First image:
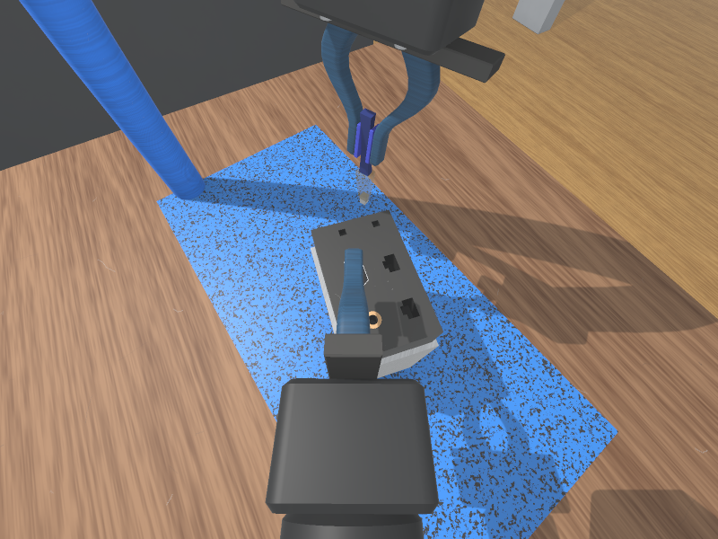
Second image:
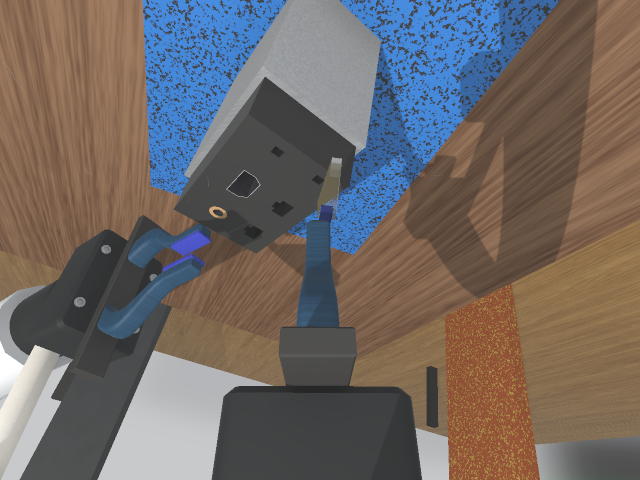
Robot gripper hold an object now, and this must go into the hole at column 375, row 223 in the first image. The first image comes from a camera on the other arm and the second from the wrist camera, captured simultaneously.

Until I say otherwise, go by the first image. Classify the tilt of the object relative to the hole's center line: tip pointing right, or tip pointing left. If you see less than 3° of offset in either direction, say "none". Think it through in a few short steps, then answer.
Tip at (364, 202)
50 mm back along its center line: (366, 144)
If it were straight, that would be at (366, 144)
The difference has a component of 0.0 px left
At about 1.79 px/mm, that's 0.0 / 1.79 = 0.0 mm
Its tail end leans asin(0.0 / 50) = 0° that way
Final answer: none
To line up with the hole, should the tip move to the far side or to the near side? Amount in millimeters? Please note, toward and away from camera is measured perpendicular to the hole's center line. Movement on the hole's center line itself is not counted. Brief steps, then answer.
The first image: tip at (364, 202), hole at (375, 223)
The second image: tip at (336, 161), hole at (318, 180)
Let g be the gap along the axis, d the offset away from the first image's camera, and s the offset to the right in the first image
s ≈ -9.4 mm
In the first image it looks 14.3 mm out along the axis: 0.57 g + 0.82 d + 0.03 s = 14.3
In the second image it looks -9.9 mm out along the axis: 0.72 g - 0.44 d + 0.54 s = -9.9
Solving: g = 2.9 mm, d = 15.7 mm
Final answer: Near side, 15.7 mm
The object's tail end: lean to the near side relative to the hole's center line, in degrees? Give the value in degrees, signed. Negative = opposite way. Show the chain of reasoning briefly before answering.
If it were straight, the object would be seen about 39° from end-on
It's seen about 39° from end-on
Its tail end leans 39 - 39 = 0°
Final answer: 0
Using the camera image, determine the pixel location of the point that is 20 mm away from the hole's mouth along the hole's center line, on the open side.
(377, 205)
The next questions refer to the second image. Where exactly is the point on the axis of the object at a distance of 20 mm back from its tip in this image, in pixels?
(330, 194)
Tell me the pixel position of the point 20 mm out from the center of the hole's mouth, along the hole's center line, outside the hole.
(311, 211)
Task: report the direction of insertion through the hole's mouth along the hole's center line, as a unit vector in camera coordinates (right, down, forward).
[0.16, -0.80, 0.58]
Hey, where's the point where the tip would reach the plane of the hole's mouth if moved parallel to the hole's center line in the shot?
(337, 157)
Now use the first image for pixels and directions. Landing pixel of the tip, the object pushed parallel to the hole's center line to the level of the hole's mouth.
(363, 204)
